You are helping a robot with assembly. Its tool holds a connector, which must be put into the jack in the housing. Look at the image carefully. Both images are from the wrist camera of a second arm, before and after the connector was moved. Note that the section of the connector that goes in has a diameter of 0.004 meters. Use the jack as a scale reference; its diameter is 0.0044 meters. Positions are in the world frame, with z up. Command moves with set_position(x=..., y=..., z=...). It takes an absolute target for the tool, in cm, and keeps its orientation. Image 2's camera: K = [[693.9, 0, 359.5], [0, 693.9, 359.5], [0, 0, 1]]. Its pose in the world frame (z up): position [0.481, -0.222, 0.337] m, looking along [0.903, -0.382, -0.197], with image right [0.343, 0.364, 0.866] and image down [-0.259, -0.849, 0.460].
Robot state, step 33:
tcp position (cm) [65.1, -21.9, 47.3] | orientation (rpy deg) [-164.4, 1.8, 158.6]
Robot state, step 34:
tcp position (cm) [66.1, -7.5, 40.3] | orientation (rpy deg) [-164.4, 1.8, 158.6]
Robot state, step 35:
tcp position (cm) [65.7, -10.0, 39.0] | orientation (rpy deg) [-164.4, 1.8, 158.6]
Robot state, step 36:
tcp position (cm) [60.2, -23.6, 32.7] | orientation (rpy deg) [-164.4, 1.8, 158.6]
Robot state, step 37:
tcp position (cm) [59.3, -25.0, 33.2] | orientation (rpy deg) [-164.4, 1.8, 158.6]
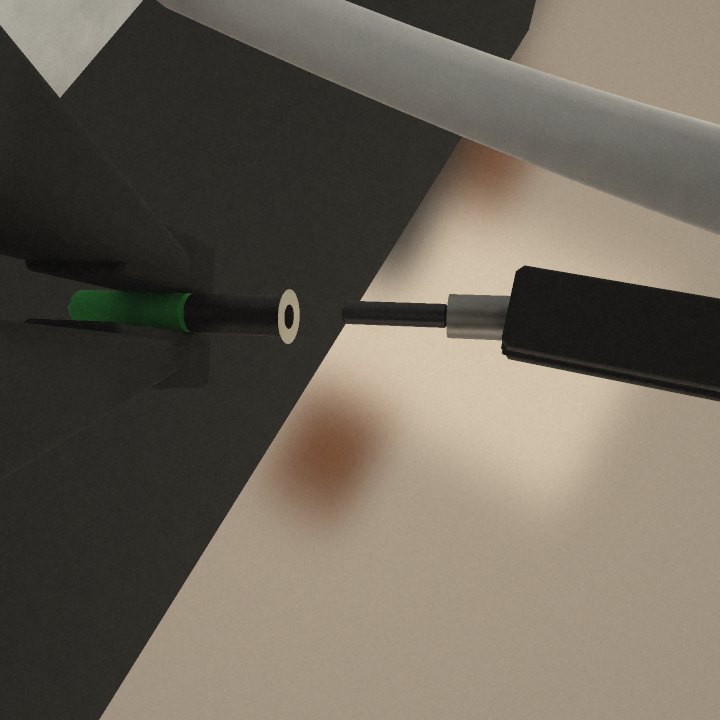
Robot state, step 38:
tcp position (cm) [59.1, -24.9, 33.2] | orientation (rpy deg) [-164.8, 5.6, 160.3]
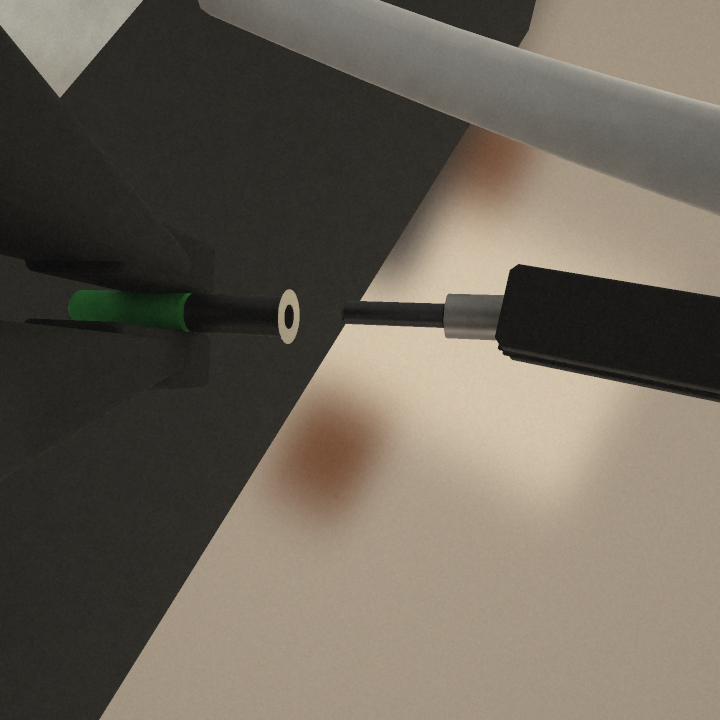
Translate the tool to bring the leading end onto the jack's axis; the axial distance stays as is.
set_position(x=59.1, y=-25.0, z=33.2)
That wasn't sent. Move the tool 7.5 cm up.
set_position(x=59.1, y=-24.9, z=40.7)
